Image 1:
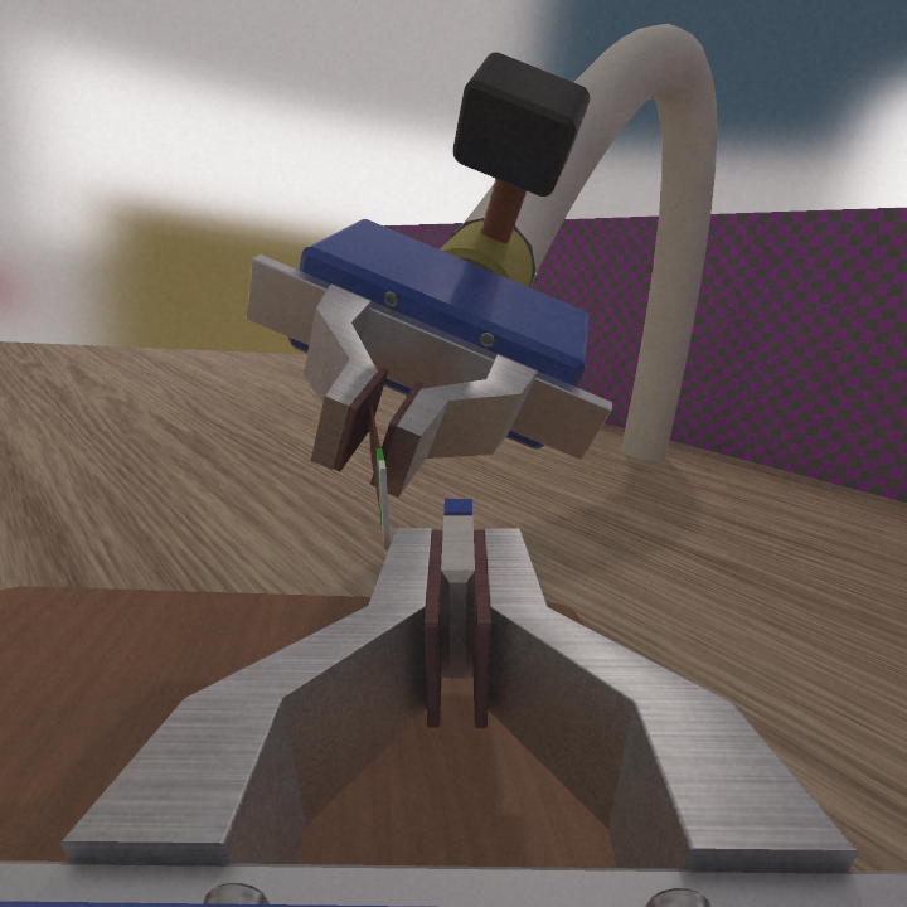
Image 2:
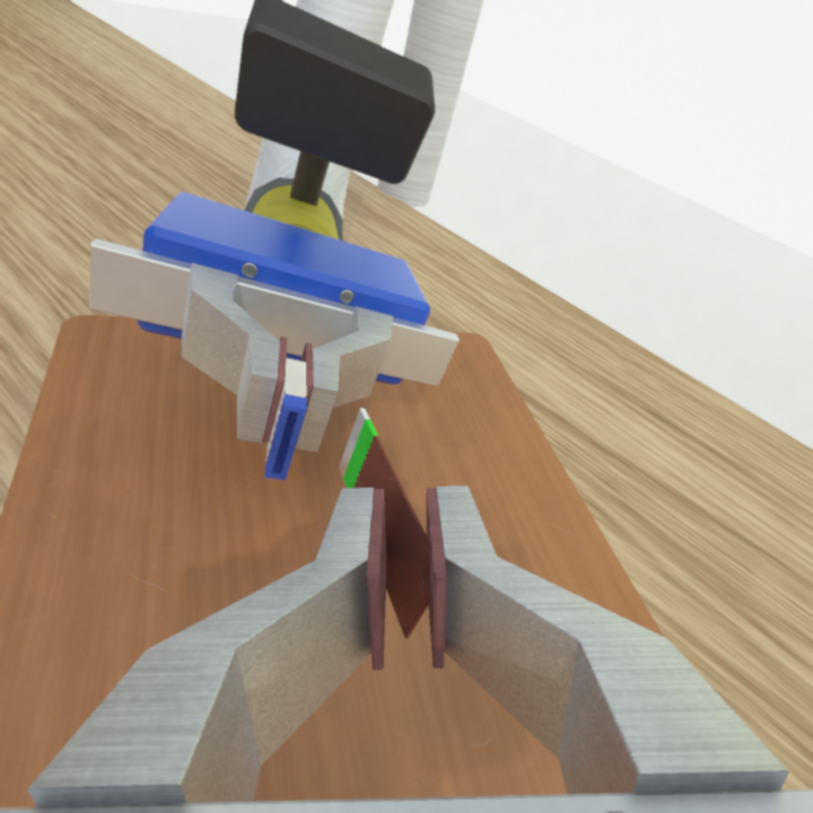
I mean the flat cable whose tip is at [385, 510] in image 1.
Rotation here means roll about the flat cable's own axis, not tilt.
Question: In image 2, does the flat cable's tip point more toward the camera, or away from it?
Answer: Away
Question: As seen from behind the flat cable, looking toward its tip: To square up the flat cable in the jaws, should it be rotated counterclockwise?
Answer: Yes
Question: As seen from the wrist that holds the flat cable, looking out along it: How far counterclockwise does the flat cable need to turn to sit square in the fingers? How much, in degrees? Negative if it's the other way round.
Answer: +22
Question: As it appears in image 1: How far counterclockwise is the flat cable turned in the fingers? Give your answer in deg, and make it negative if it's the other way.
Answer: +22
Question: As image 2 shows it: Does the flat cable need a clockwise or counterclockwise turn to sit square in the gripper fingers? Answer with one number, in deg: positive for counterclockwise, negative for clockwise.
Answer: +22
